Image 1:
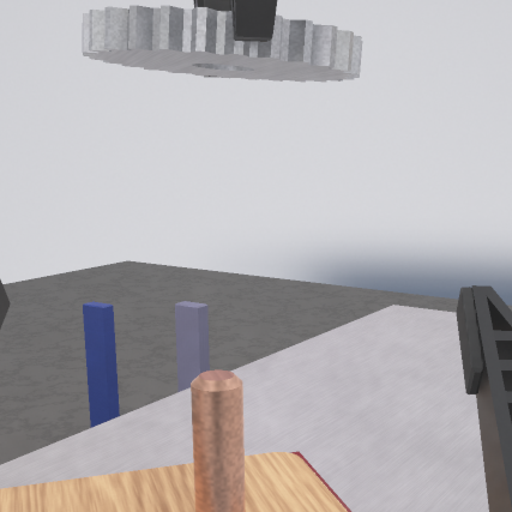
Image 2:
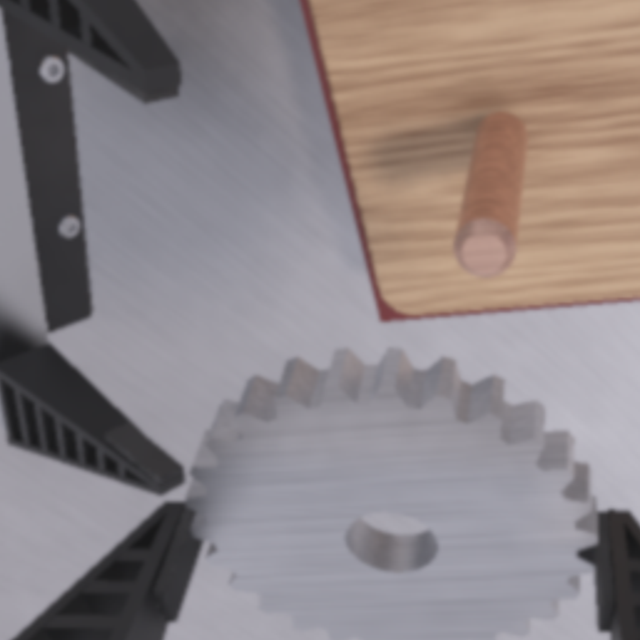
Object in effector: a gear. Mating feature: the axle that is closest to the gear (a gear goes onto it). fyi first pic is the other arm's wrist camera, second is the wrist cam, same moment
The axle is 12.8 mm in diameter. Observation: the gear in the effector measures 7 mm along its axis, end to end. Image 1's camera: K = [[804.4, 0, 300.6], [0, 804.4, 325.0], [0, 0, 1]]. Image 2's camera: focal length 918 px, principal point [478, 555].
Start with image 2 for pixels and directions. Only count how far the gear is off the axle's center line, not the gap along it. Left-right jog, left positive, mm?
-7 mm
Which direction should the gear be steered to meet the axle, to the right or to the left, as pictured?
It should be steered to the right.
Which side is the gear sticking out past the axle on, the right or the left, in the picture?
left
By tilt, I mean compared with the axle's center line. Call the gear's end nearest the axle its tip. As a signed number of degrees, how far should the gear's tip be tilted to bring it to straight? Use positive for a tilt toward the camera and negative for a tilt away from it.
-4°
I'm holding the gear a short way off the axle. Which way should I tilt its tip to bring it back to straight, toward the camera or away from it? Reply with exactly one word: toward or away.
away
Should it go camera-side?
Yes.
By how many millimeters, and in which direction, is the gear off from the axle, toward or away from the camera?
4 mm away from the camera
